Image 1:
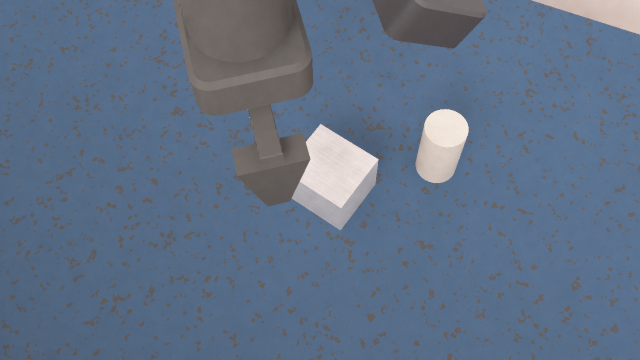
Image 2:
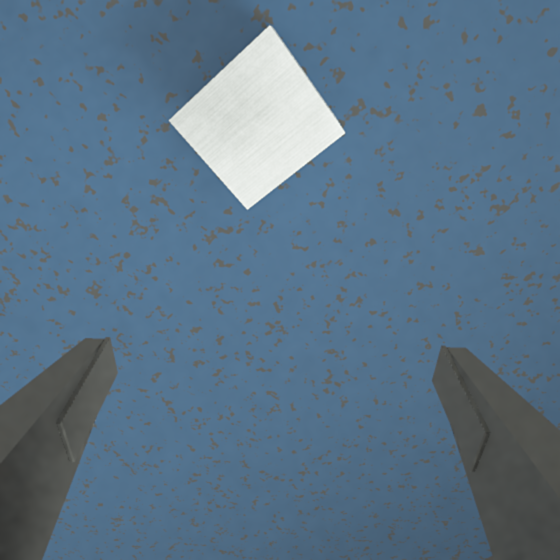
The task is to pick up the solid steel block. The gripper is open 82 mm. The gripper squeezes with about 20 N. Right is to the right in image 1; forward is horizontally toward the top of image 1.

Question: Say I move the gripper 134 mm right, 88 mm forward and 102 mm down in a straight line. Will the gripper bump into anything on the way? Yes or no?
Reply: Yes
